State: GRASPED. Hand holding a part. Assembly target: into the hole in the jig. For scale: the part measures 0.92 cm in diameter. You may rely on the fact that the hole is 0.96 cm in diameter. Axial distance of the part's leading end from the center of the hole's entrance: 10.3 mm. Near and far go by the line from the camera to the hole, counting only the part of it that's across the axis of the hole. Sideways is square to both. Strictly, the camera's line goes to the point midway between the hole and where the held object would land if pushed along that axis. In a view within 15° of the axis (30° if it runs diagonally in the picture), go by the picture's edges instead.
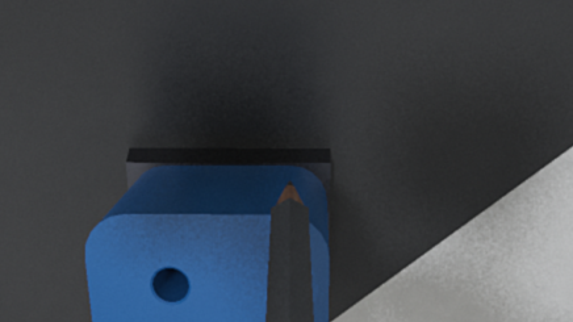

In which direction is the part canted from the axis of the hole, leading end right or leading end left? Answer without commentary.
Left
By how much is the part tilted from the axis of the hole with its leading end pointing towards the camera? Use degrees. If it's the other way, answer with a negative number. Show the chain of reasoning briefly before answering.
If it were straight, the part would be seen about 13° from end-on
It's seen about 20° from end-on
Its back end leans 20 - 13 = 7° farther from the camera, so its leading end points closer to the camera
Answer: +7
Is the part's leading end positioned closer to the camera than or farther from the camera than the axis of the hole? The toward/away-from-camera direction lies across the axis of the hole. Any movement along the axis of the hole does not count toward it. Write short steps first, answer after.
Leading end at x=289, y=182, hole at x=170, y=286
Gap along the axis ≈ 10.3 mm
Pushed straight in, it lands at x=291, y=173
Its miss has a component of 147.3 px closer to the camera
Scale that way ≈ 3.79 px/mm
Offset = 147.3 / 3.79 = 38.9 mm
Answer: Closer
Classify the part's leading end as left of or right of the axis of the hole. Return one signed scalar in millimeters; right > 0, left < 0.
+19.4
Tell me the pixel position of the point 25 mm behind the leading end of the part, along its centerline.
x=289, y=225
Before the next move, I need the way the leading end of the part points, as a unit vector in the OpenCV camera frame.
[0.00, -0.55, 0.84]
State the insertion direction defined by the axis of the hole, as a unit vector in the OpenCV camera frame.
[0.03, -0.43, 0.90]
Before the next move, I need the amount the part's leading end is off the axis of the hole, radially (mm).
43.4
